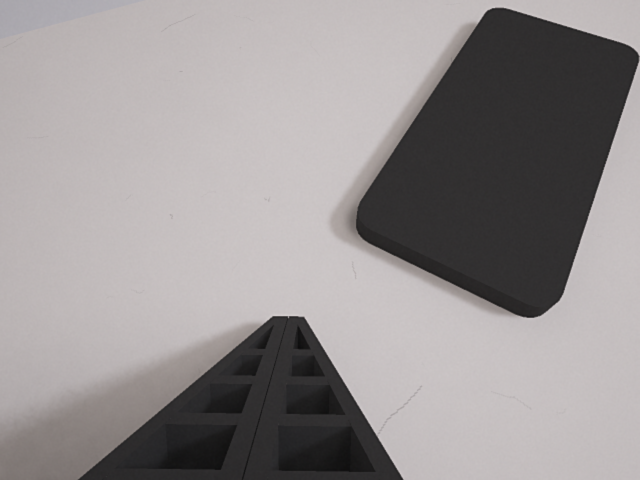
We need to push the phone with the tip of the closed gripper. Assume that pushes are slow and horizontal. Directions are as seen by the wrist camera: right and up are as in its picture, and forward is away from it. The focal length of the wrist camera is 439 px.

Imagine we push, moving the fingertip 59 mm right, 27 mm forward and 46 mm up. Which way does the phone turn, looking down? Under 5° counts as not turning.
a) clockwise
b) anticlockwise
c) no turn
c
